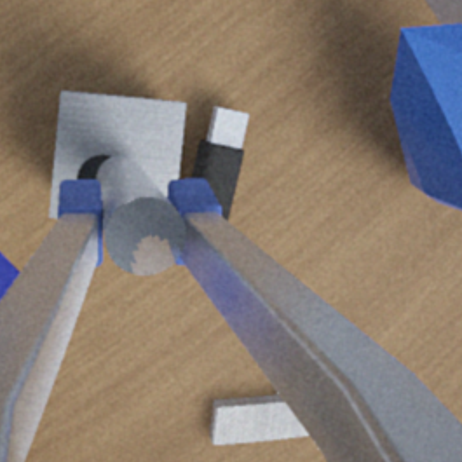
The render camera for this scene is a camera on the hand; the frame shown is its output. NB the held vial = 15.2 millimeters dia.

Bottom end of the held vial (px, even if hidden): (120, 179)
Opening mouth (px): (102, 179)
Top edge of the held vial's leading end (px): (120, 157)
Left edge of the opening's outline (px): (76, 179)
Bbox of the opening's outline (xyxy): [76, 154, 127, 204]
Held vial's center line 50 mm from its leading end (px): (133, 208)
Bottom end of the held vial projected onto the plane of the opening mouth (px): (120, 178)
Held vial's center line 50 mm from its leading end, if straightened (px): (136, 211)

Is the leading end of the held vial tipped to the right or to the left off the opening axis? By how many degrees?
Right, 1°

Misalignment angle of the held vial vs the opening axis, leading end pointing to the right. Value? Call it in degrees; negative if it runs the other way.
1

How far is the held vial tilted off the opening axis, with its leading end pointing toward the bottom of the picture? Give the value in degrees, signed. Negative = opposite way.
1
